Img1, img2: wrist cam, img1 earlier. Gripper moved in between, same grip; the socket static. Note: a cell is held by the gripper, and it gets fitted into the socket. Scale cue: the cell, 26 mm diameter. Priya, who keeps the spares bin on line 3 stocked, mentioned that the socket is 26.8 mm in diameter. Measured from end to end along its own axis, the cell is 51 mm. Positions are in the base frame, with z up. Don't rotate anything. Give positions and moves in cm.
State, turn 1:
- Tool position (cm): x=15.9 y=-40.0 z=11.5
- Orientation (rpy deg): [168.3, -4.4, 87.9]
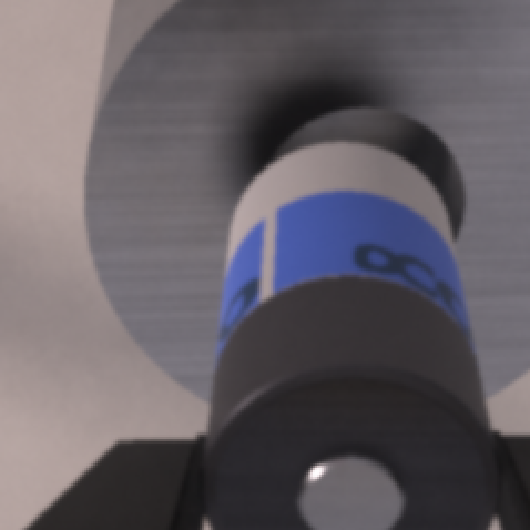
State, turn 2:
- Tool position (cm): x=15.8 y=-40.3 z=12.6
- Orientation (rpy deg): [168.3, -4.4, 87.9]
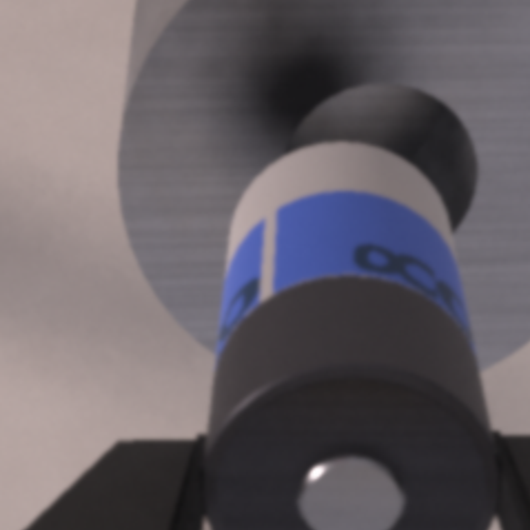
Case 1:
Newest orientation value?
[168.3, -4.4, 87.9]
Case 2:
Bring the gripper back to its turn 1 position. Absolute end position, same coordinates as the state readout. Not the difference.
x=15.9 y=-40.0 z=11.5
